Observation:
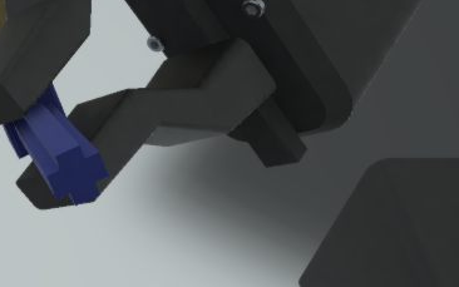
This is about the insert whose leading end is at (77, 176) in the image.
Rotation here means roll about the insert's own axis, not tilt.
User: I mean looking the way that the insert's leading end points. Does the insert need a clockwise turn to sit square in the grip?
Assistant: Yes
